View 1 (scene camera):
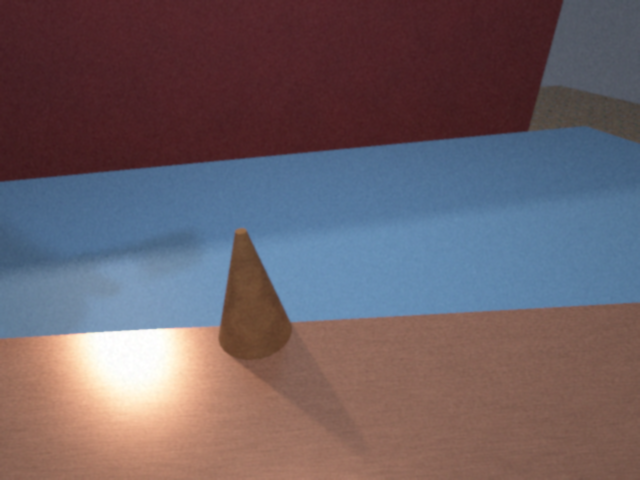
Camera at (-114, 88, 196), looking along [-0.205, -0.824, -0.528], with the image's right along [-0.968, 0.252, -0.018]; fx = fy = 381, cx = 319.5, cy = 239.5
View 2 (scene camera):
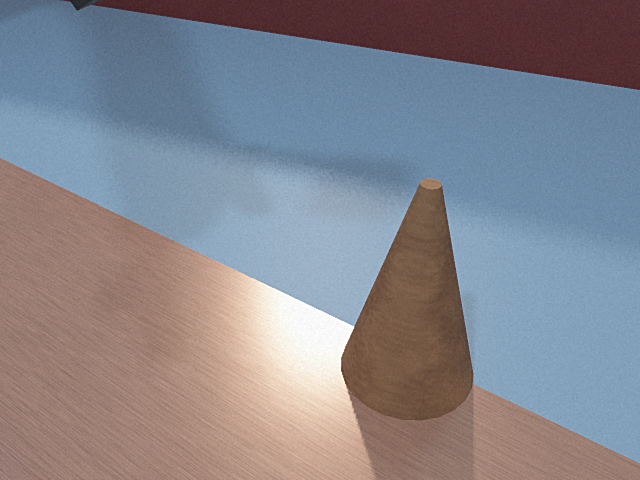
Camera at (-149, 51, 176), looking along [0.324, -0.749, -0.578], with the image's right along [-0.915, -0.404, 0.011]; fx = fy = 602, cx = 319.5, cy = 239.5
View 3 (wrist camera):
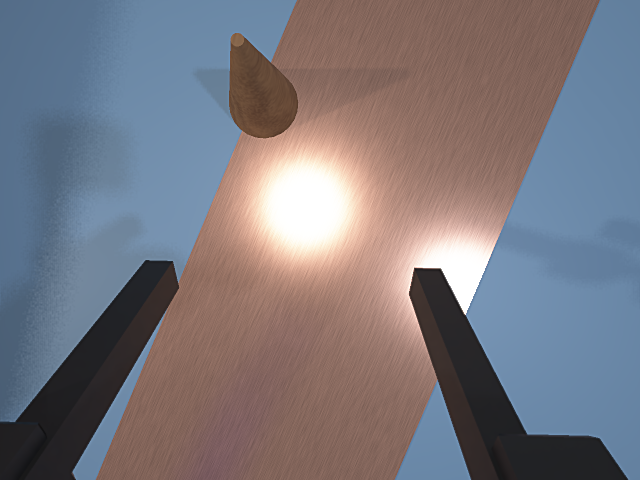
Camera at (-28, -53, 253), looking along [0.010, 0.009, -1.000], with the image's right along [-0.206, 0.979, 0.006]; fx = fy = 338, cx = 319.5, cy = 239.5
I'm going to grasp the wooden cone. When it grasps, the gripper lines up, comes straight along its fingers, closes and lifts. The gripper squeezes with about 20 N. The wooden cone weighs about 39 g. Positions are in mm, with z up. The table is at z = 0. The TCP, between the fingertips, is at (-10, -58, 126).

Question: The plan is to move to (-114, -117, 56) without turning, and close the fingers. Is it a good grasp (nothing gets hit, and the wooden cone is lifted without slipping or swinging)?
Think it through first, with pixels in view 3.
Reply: Open fingertips: (164, 64) and (316, 69)
Their height above the table: 56 mm
Way in: clear.
The fingers overlap it by 20 mm from their tips.
Width at the pads: 20 mm
Once gripped, the pads press on it about 20° from head-on.
Weight: about 39 g
Center of mass: (258, 90)
The pads can hold that.
Answer: Yes

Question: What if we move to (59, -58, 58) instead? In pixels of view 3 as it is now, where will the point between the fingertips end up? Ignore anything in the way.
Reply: (277, 380)

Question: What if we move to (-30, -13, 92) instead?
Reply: (400, 248)

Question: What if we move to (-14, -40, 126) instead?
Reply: (344, 277)

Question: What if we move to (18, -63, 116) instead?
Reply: (269, 341)
